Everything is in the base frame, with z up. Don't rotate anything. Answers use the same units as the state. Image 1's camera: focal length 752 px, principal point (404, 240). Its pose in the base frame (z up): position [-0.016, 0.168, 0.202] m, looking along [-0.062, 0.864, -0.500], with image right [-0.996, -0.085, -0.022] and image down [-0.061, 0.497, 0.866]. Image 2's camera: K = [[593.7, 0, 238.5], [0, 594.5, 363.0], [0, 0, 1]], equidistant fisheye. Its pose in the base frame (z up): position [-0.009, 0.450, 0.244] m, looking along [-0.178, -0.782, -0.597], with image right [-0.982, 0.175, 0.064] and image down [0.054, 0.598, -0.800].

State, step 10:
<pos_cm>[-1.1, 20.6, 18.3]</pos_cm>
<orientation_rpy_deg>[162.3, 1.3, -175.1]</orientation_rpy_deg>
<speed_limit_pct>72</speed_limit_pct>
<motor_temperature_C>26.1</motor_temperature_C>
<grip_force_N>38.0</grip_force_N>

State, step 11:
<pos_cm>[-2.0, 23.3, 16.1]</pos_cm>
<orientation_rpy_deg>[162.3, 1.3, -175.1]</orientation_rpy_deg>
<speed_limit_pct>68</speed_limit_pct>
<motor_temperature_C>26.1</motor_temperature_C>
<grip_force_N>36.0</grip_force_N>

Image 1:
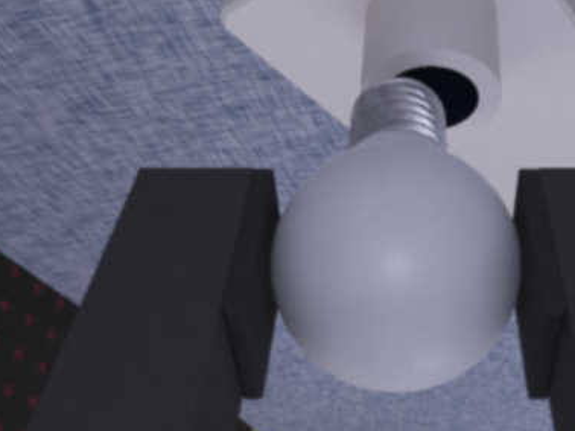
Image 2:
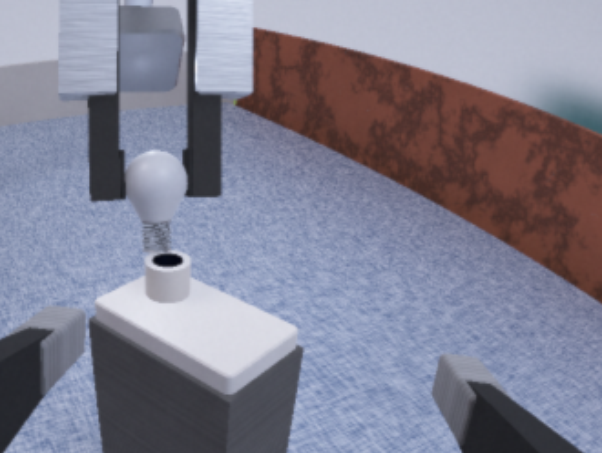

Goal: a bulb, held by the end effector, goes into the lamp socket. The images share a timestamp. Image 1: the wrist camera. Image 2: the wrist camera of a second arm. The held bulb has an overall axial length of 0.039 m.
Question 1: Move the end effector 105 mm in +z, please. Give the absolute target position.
[-2.0, 23.3, 26.6]

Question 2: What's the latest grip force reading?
36.0 N

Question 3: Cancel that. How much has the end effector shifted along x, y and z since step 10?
[-0.9, 2.7, -2.2]

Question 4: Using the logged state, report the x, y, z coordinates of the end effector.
[-2.0, 23.3, 16.1]
